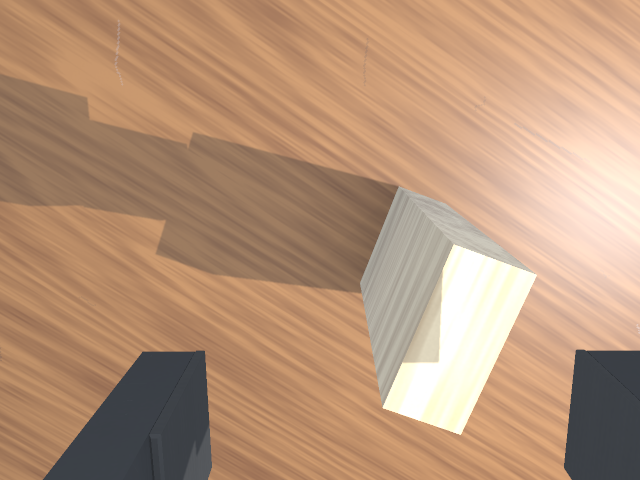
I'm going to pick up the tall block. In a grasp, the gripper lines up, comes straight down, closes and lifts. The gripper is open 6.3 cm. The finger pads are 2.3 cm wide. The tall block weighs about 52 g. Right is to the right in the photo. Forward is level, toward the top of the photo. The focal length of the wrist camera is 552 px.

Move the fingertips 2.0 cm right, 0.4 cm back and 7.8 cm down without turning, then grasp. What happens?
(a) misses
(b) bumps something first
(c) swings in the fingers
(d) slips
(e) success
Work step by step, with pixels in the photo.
Open fingertips: (325, 292) and (526, 291)
Their height above the table: 5.3 cm
Way in: clear.
The fingers overlap it by 4.7 cm from their tips.
Width at the pads: 2.8 cm
Once gripped, the pads press on it head-on.
Weight: about 52 g
Center of mass: (422, 280), 0.3 cm horizontally from the middle of where it's gripped
The pads can hold that.
Answer: e

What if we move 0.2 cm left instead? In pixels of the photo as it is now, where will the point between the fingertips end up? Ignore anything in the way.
(375, 409)

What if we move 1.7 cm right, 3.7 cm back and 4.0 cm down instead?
(435, 460)

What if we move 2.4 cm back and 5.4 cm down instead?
(365, 385)
